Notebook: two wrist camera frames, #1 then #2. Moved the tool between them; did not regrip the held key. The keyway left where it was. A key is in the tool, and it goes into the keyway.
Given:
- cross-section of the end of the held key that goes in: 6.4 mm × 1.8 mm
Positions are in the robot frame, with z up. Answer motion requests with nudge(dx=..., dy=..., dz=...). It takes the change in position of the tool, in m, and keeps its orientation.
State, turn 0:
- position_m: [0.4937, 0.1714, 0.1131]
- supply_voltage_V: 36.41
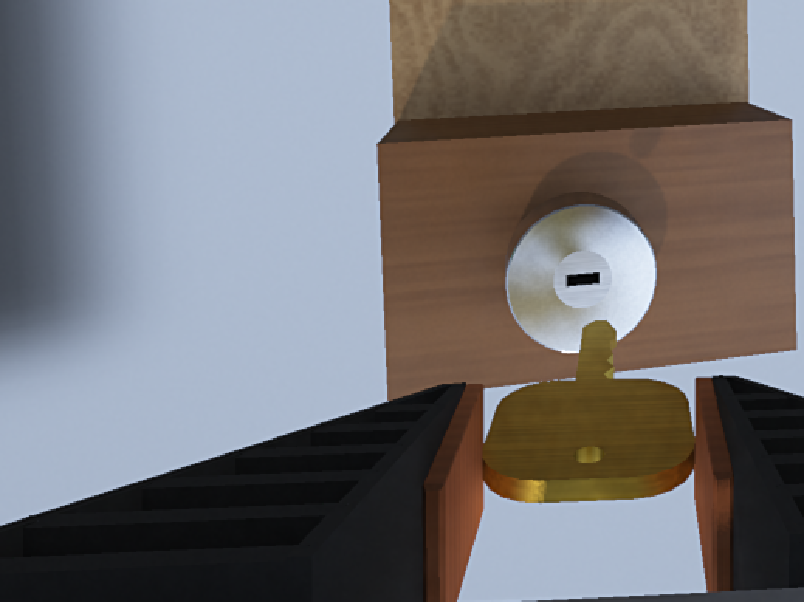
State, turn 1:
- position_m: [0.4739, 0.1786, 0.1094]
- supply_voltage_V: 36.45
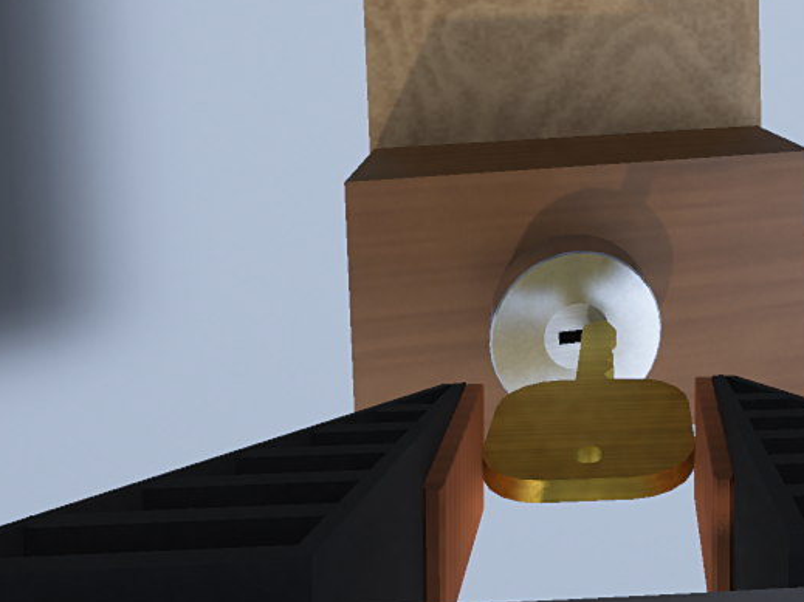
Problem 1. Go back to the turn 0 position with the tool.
nudge(dx=0.0198, dy=-0.0072, dz=0.0037)
